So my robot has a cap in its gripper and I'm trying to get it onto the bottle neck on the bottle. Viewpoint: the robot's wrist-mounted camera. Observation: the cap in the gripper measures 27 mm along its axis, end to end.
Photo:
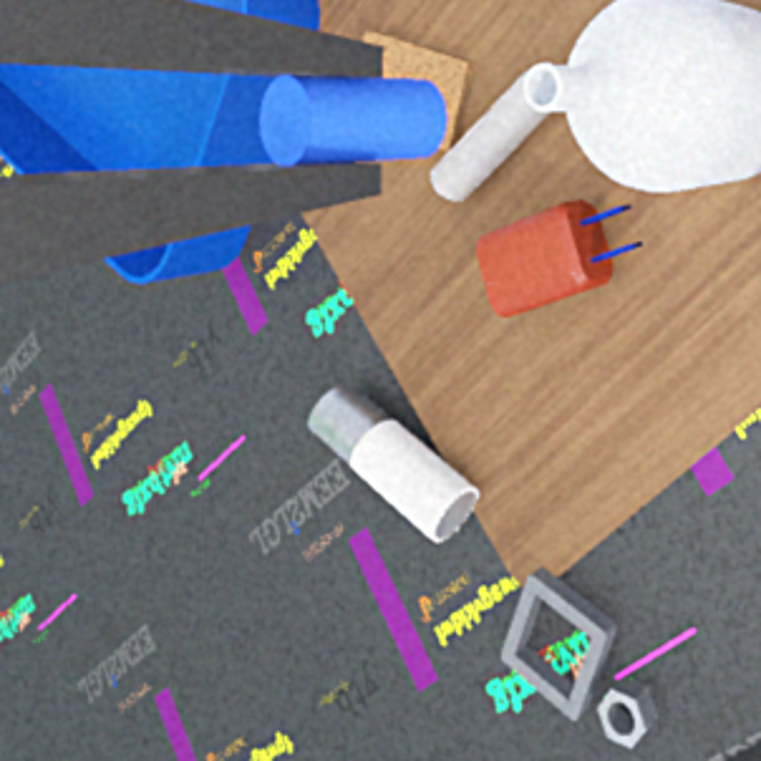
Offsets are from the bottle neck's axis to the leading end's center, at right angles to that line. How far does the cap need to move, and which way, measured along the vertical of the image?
6.5 mm toward the top
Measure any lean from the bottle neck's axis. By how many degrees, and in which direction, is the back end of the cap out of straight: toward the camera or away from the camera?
7°, away from the camera
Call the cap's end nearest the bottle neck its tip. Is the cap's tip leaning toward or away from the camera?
It's leaning toward the camera.
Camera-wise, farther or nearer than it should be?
Nearer
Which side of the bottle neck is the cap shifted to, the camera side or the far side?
The camera side, 5.7 mm.
